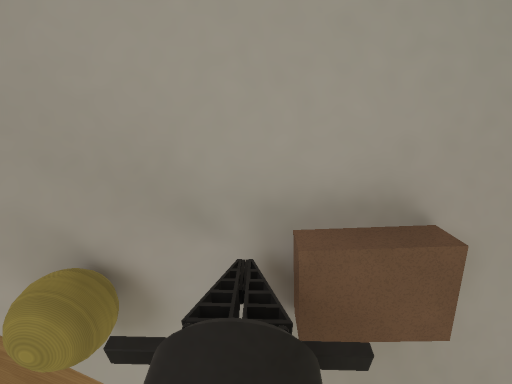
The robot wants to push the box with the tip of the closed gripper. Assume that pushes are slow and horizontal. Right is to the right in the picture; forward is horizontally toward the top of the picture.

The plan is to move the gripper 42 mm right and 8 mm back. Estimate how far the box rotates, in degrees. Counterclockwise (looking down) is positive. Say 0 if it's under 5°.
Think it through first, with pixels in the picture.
The push goes from (245, 265) to (318, 279).
In the picture, it goes mostly right.
The center of mass is at (368, 283). Projected to the push's height, it's at (371, 288).
The push's line passes through the center of mass.
Pushing right, through the center of mass, slides it with almost no turn.
Answer: 0

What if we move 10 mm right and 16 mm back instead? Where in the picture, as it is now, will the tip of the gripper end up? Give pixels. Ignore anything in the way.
(263, 290)

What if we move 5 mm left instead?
(236, 265)

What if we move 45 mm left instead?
(168, 264)

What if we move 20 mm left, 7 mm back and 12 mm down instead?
(215, 264)

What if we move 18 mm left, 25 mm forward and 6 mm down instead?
(215, 221)
